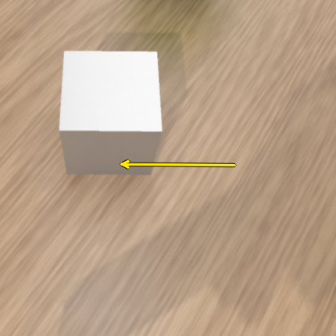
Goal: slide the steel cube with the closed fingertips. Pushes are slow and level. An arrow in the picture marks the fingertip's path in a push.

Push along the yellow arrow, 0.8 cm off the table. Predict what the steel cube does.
It slides, and turns clockwise by about 35° (seen from above).
